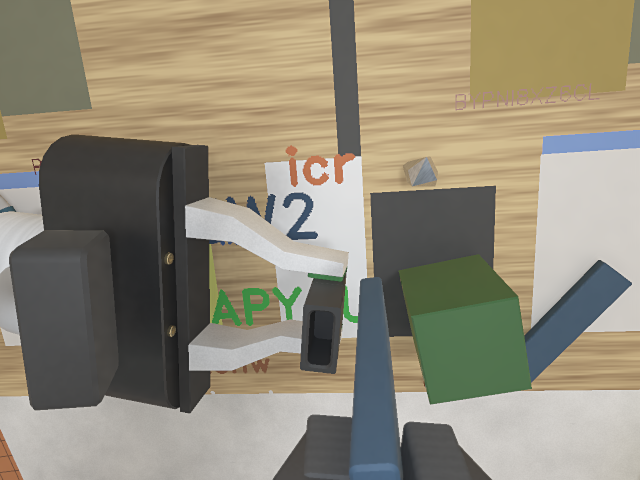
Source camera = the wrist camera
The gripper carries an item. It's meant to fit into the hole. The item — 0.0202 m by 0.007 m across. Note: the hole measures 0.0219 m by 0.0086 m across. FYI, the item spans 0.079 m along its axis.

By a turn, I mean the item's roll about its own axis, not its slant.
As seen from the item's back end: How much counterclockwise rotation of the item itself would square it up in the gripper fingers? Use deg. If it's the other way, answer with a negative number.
-13
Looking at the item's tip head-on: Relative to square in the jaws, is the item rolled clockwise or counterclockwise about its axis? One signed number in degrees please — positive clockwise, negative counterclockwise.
+13
